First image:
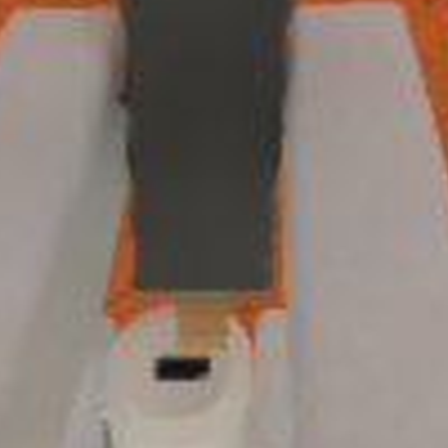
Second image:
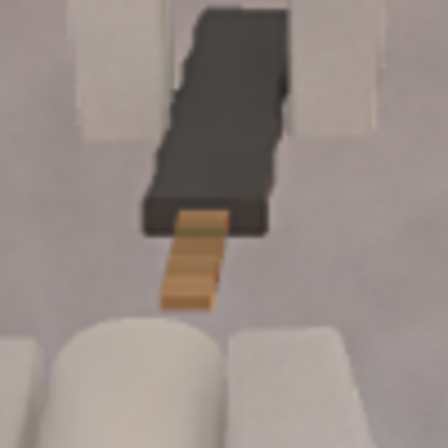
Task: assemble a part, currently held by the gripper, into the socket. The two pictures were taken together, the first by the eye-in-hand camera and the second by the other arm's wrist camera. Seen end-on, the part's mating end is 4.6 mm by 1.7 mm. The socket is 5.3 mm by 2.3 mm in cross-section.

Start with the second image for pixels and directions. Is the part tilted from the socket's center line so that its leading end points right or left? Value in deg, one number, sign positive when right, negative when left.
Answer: -4
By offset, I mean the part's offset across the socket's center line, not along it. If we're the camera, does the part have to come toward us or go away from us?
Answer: away from us
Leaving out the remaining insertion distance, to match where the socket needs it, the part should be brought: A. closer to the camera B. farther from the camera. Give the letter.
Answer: B
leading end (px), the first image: (202, 342)
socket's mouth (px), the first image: (182, 368)
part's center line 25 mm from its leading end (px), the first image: (204, 216)
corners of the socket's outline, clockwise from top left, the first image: (155, 357), (210, 355), (209, 379), (153, 381)
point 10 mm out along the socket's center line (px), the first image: (174, 324)
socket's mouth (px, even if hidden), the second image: (149, 377)
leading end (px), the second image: (185, 302)
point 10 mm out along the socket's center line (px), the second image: (157, 313)
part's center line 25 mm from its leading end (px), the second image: (214, 172)
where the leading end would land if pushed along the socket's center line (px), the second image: (180, 361)
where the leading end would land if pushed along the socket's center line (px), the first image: (207, 382)
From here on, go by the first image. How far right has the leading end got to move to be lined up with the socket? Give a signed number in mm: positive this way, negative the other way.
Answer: -2
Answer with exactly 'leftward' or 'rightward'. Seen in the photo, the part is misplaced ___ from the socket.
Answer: rightward
